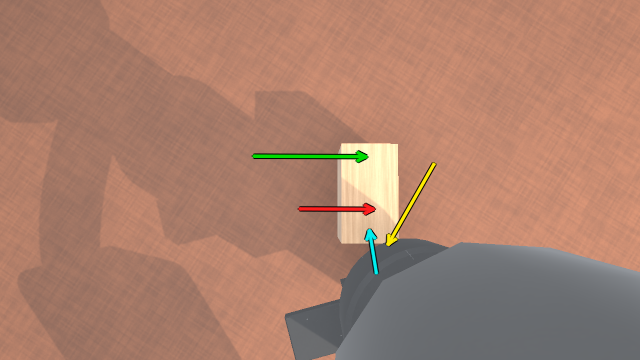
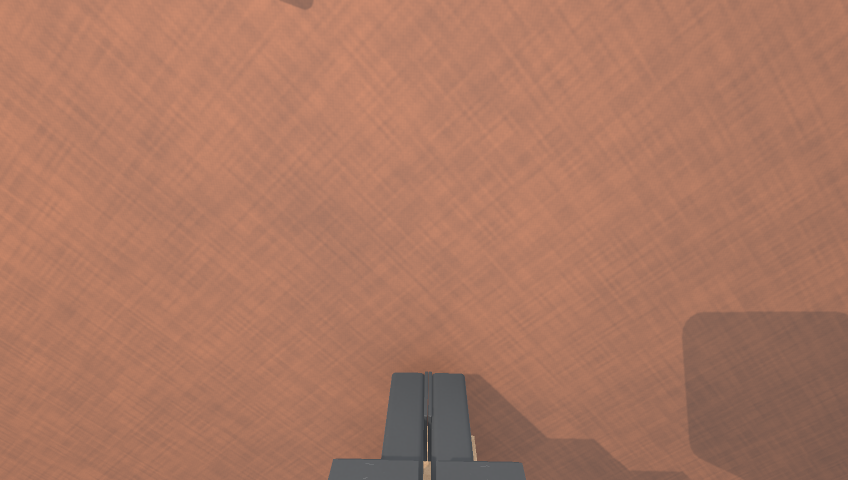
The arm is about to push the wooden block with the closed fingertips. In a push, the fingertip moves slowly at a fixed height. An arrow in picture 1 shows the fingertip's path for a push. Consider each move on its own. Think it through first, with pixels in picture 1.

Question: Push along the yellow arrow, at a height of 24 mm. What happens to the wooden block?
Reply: Center of mass: [364, 194]
Path: [434, 164] to [388, 244]
Looking along the push, its line passes 22 mm left of the center of mass.
Pushing on the left turns it clockwise.
Answer: It slides, and turns clockwise by about 20° (seen from above).

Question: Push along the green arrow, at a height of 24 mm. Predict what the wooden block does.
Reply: Center of mass: [364, 194]
Path: [254, 156] to [365, 156]
Looking along the push, its line passes 19 mm left of the center of mass.
Pushing on the left turns it clockwise.
Answer: It slides, and turns clockwise by about 45° (seen from above).
